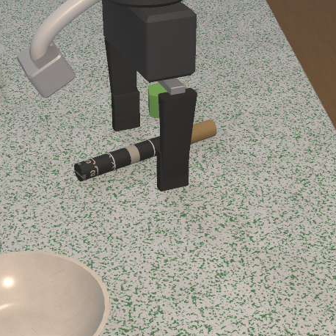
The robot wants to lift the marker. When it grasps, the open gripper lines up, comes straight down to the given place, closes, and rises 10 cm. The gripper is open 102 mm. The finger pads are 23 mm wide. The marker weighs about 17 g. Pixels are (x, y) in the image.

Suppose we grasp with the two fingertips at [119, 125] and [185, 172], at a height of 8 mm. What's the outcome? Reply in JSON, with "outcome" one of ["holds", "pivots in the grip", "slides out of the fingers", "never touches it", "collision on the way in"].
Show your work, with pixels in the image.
Way in: clear.
The fingers overlap it by 9 mm from their tips.
Width at the pads: 15 mm
Once gripped, the pads press on it head-on.
Weight: about 17 g
Center of mass: [148, 148], 3 mm horizontally from the middle of where it's gripped
The pads can hold that.
Answer: {"outcome": "holds"}
